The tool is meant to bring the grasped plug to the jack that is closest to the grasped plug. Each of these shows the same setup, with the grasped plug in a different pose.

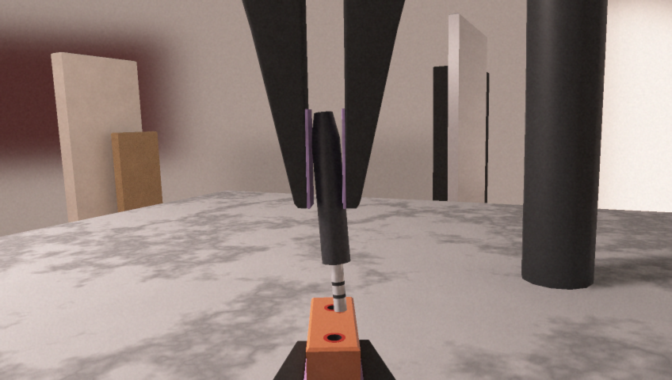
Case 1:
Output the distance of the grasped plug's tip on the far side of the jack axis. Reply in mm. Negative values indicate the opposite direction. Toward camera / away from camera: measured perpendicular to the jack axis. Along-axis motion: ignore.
2

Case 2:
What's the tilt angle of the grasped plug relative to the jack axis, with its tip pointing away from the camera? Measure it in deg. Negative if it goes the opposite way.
-4

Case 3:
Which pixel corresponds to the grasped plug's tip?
[340, 311]

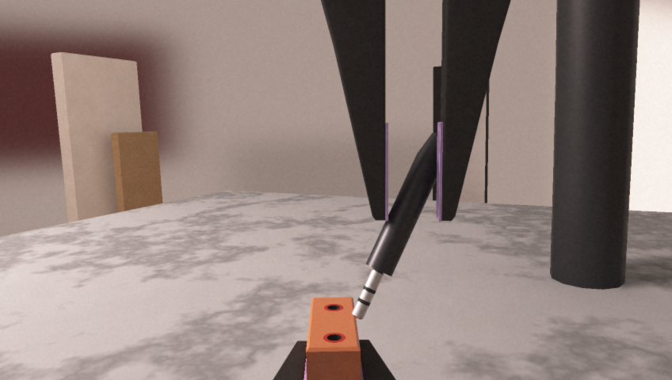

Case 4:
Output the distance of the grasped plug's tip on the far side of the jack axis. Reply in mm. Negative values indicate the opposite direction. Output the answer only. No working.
0

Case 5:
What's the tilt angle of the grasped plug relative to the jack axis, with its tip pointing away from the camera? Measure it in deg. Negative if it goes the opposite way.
-13

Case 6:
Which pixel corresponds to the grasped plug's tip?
[356, 317]

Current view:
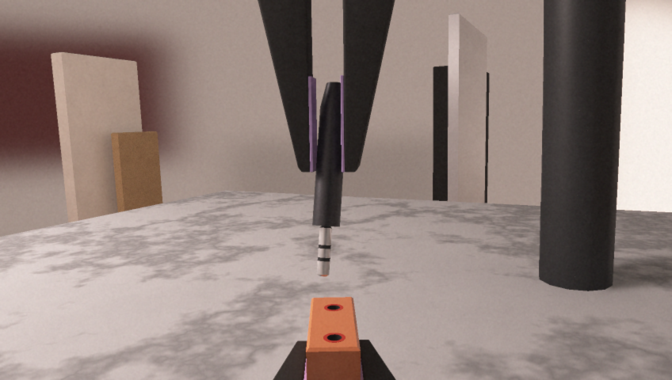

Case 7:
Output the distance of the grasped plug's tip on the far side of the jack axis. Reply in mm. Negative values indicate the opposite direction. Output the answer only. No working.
6

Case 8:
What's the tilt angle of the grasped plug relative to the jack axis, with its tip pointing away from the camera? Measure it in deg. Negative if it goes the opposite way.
-11

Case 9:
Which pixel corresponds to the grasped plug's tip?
[322, 275]

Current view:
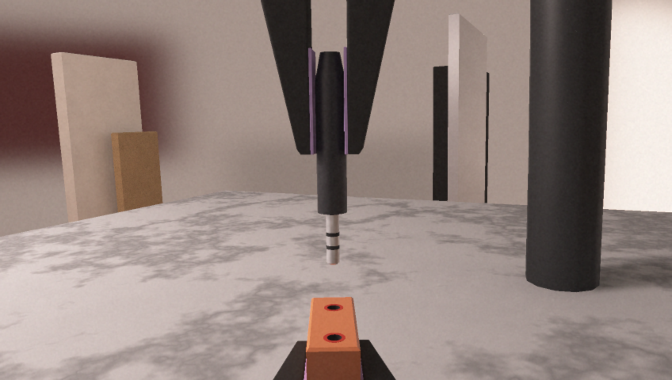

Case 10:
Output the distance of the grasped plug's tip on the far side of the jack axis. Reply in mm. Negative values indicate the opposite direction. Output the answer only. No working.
0

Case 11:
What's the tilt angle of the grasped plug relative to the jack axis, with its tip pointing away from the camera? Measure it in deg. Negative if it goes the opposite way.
0

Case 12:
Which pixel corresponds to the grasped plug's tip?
[333, 263]

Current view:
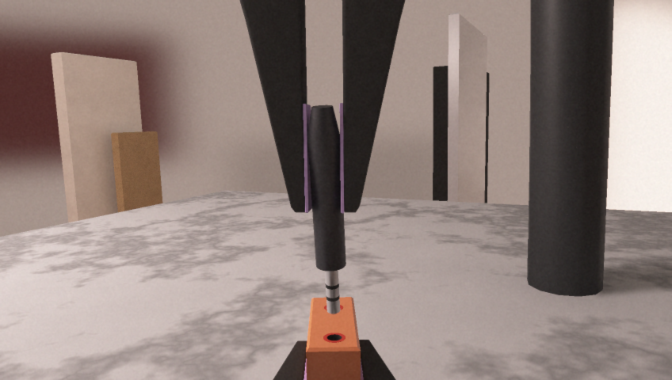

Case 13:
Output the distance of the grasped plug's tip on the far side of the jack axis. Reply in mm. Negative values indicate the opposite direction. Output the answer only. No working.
-1

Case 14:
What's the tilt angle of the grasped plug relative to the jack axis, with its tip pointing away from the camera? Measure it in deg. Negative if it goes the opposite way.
9

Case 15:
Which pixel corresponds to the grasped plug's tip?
[333, 312]

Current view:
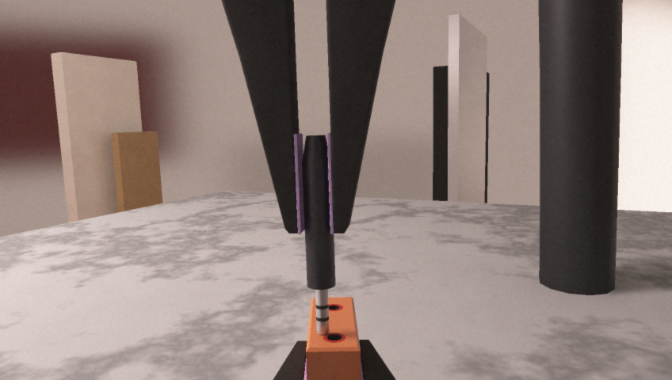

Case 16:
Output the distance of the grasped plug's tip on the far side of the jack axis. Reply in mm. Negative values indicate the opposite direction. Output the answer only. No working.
2

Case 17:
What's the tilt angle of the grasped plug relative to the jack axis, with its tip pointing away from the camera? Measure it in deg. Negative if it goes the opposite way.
0

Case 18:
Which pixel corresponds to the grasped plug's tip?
[323, 333]

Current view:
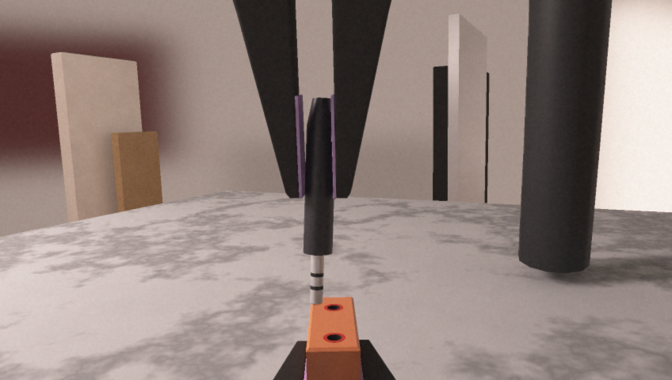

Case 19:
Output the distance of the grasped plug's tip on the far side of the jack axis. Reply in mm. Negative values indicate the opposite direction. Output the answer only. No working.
0

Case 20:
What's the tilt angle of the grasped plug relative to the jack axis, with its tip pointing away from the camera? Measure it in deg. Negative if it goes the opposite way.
-4

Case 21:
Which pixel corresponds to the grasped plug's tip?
[316, 303]

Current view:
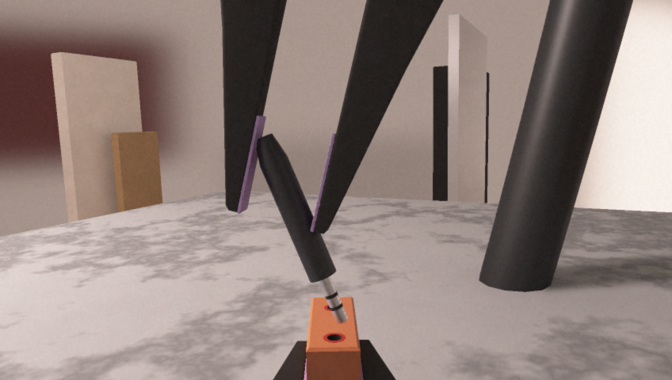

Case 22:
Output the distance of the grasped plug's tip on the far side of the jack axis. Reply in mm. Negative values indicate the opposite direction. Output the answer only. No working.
2

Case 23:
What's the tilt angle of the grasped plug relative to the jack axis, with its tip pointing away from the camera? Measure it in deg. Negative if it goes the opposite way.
-2

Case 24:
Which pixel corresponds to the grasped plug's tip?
[342, 321]
